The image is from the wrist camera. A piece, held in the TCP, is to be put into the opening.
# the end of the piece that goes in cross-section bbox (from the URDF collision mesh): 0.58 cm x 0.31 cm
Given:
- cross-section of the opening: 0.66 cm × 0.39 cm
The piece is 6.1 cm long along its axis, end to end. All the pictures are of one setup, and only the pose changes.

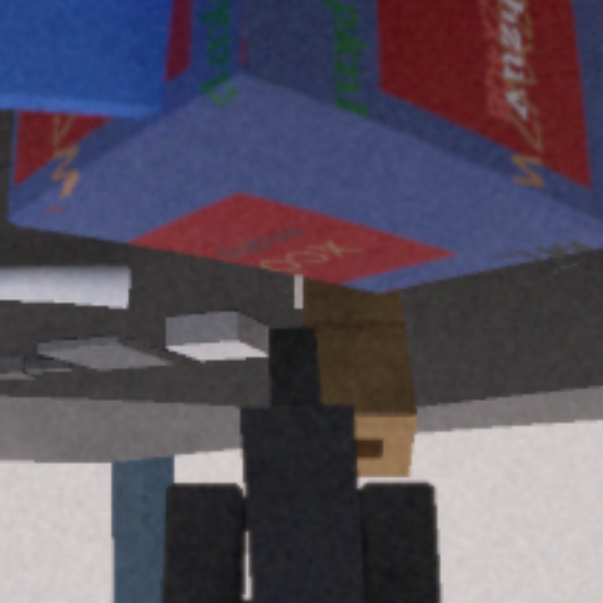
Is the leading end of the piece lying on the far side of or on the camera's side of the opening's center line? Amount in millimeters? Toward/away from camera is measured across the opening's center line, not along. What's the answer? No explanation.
camera's side, 20 mm

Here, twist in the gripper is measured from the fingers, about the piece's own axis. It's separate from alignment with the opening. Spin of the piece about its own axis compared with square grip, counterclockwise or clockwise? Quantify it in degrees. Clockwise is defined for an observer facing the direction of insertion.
0°

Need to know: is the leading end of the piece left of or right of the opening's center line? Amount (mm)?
left, 8 mm
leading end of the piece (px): [292, 337]
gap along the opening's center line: 1 mm

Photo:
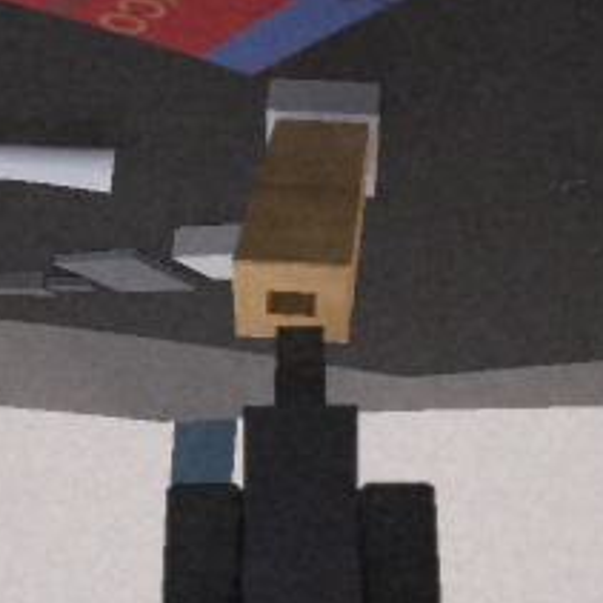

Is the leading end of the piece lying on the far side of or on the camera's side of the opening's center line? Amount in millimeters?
camera's side, 2 mm

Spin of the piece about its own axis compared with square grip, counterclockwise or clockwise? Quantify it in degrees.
0°

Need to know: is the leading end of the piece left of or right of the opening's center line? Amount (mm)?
right, 2 mm
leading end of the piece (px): [299, 334]
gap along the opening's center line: 8 mm
